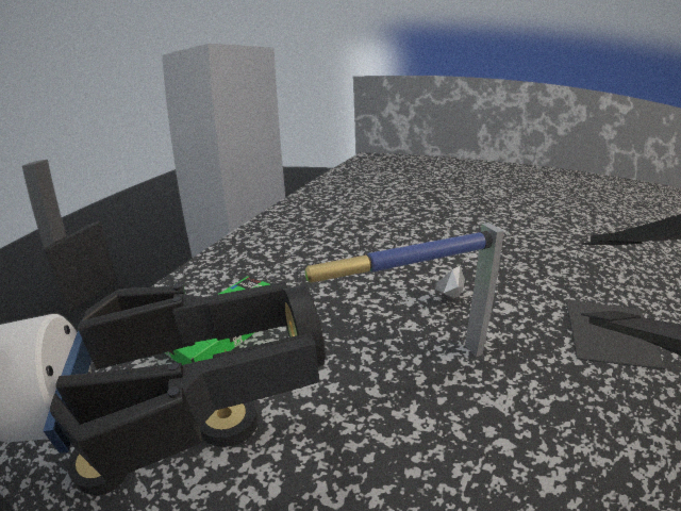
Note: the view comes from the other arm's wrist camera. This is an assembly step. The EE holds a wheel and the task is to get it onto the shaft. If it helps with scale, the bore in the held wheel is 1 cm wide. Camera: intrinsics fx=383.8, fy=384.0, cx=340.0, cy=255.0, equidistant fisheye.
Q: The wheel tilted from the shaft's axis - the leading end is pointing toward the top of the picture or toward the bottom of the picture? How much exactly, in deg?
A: 1.2° up
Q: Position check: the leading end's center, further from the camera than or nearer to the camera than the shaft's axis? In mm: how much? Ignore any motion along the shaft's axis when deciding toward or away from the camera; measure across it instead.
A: Hard to tell from this view: probably between 28.0 mm nearer and 14.0 mm nearer. I'd look again from closer, or from another side.
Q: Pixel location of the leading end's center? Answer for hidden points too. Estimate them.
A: (312, 325)
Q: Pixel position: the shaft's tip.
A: (306, 275)
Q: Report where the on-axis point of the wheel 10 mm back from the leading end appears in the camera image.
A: (293, 330)
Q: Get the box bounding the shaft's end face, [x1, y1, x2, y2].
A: [304, 269, 307, 280]
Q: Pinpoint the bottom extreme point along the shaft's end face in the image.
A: (307, 280)
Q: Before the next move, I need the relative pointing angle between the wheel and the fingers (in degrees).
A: 0.0
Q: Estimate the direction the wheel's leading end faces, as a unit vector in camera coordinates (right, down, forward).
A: [0.94, -0.19, 0.28]
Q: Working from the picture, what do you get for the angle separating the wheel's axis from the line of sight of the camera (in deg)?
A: 79.8
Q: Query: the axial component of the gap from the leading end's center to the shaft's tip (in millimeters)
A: 5.6
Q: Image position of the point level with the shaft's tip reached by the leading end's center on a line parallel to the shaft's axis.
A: (323, 323)
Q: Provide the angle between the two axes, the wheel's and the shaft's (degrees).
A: 1.4
